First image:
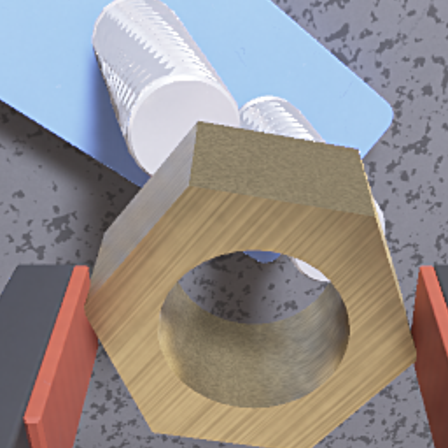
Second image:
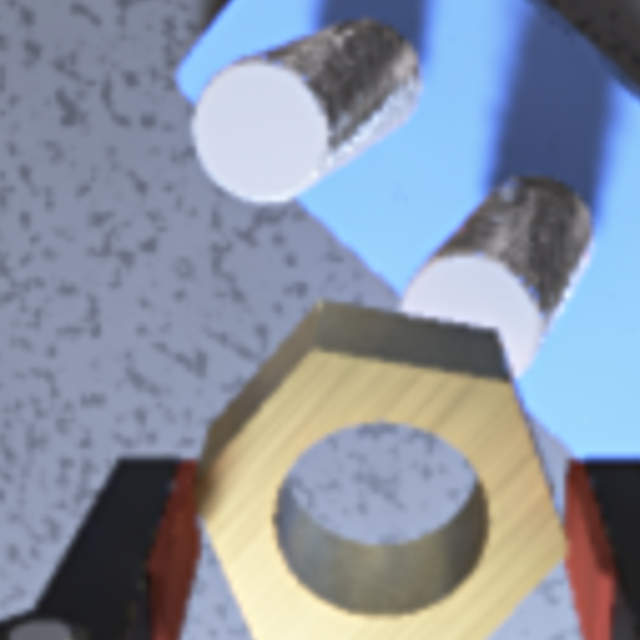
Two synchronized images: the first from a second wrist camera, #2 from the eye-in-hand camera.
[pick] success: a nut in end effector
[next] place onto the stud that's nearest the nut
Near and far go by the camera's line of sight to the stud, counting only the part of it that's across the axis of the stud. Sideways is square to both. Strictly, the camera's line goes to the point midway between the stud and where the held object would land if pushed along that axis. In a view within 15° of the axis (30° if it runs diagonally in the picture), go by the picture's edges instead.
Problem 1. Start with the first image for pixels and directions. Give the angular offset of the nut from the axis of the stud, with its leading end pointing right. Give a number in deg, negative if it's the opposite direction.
+14
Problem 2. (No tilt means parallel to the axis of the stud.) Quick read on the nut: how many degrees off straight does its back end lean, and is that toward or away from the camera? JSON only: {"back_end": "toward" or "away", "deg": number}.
{"back_end": "toward", "deg": 7}
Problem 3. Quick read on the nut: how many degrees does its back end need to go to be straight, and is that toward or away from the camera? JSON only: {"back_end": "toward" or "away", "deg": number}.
{"back_end": "away", "deg": 7}
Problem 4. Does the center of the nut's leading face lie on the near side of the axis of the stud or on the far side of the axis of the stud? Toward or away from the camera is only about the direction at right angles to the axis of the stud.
Near side
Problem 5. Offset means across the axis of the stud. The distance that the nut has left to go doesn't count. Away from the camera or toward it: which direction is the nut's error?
Toward the camera.
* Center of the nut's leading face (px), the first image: (253, 255)
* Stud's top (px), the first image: (185, 133)
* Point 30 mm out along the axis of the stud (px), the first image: (227, 216)
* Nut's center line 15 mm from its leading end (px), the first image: (253, 324)
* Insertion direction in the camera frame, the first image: [-0.26, -0.58, 0.78]
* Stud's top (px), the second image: (468, 324)
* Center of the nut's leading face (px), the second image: (381, 455)
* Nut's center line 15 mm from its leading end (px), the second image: (381, 514)
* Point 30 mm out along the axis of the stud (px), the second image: (413, 399)
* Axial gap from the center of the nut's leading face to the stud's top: 43.8 mm
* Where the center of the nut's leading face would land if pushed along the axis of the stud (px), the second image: (468, 335)
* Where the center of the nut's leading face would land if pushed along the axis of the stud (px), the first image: (185, 124)
